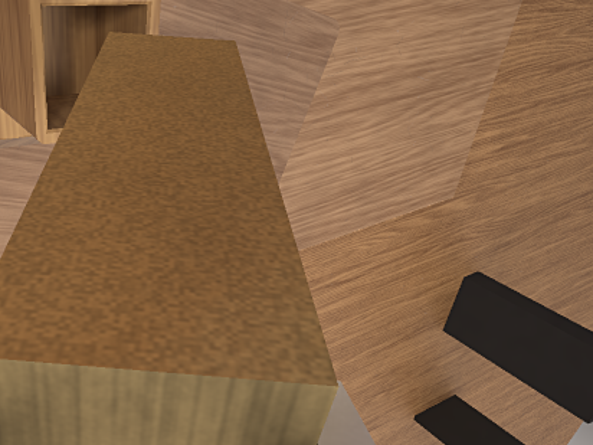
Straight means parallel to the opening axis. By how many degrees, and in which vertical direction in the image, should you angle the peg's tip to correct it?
15° down
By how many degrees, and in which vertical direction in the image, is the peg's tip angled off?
15° up
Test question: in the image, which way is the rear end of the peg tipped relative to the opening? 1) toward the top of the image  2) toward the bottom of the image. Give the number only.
2
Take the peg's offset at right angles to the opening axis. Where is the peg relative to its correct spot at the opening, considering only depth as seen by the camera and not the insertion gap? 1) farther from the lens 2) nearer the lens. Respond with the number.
2
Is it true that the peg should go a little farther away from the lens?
Yes
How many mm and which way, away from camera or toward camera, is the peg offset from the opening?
3 mm toward the camera.
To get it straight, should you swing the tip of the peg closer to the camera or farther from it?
closer
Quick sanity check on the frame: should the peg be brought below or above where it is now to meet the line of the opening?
Below
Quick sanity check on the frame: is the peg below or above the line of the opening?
Above
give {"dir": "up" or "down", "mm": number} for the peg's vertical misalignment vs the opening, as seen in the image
{"dir": "up", "mm": 1}
